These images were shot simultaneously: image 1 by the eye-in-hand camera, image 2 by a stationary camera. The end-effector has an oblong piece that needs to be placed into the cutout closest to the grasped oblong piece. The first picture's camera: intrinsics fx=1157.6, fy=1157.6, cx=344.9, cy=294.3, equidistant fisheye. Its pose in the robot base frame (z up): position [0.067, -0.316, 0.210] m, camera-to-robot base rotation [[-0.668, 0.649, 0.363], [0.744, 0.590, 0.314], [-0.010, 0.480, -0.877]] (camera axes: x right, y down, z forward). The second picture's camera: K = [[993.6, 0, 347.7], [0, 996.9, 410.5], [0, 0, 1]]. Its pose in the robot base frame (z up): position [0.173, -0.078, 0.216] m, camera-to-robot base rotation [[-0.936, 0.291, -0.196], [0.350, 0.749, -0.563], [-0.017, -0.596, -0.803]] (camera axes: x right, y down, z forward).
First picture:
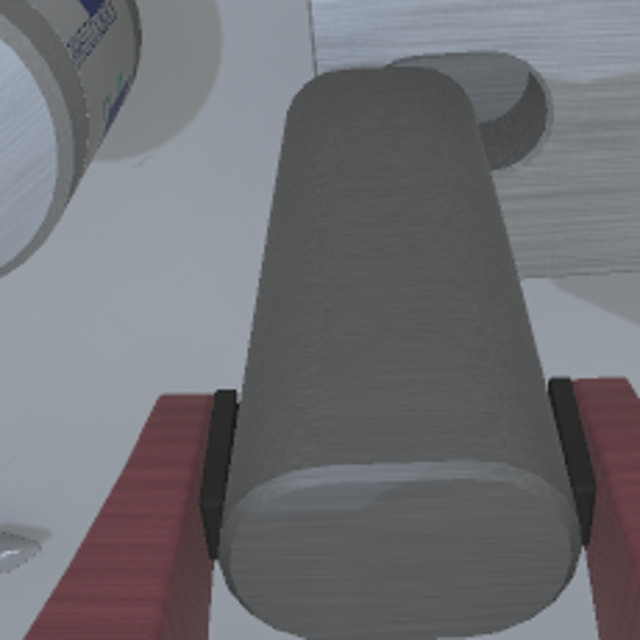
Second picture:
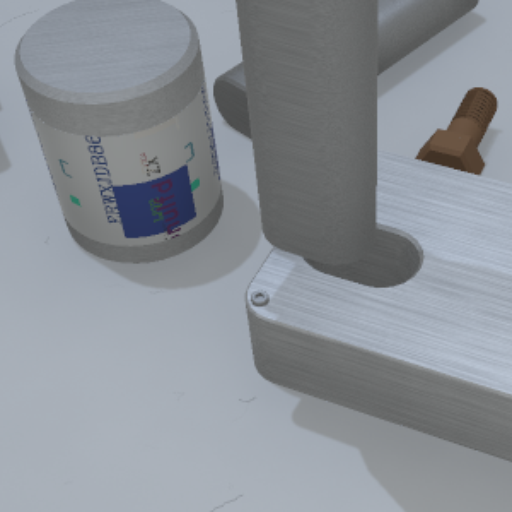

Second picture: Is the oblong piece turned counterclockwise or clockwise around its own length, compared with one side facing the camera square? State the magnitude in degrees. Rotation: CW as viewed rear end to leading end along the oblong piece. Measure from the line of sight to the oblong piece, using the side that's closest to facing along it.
Clockwise, 28.0°
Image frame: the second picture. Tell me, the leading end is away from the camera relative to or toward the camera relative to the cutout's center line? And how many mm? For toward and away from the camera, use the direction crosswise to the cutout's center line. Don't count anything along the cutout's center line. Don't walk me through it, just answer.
Away, 5.4 mm
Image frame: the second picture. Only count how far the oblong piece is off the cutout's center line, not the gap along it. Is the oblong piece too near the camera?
No
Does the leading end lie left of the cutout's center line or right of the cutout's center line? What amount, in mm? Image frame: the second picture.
Left, 11.3 mm
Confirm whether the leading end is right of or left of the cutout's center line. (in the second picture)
Left
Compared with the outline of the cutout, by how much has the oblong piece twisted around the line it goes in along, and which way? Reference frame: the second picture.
Clockwise, 1.8°.
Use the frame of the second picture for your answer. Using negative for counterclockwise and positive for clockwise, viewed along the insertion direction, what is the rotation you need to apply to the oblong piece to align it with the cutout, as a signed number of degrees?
-1.8°
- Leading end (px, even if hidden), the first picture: (380, 124)
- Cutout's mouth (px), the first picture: (454, 118)
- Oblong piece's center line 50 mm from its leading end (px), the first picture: (387, 259)
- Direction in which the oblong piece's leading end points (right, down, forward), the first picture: [0.01, -0.48, 0.88]
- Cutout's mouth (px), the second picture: (361, 250)
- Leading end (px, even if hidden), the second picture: (319, 234)
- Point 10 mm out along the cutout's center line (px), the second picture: (361, 222)
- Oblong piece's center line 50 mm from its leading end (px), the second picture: (310, 74)
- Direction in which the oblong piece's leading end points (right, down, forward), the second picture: [0.02, 0.60, 0.80]
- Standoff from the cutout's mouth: 1.3 mm
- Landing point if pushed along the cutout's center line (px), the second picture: (319, 238)
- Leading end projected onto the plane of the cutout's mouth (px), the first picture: (380, 122)
